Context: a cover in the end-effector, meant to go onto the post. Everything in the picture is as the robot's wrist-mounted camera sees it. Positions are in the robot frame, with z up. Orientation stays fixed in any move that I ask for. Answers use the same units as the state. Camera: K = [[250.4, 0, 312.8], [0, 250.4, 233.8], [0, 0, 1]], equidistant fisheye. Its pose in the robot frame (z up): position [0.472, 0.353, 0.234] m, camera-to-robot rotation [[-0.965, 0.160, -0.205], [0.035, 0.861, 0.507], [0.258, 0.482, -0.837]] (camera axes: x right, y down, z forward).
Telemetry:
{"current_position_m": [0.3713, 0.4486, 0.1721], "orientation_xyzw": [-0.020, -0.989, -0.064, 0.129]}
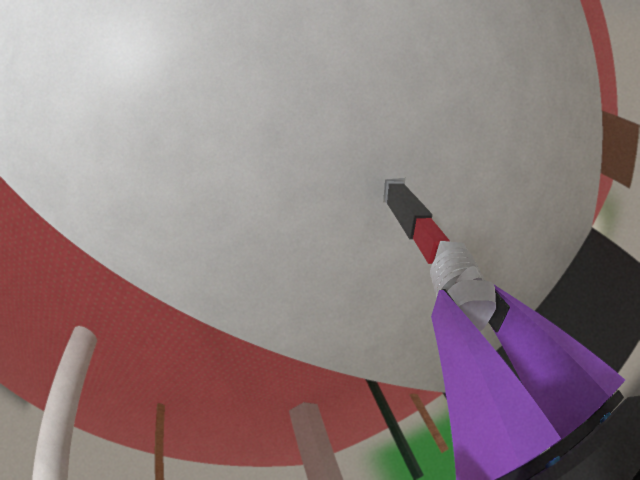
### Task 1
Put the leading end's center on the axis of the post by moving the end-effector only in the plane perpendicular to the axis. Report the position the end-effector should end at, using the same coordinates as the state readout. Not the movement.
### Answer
[0.3717, 0.4532, 0.1720]

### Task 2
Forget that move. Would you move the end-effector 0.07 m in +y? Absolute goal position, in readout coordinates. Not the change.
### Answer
[0.3713, 0.5186, 0.1721]
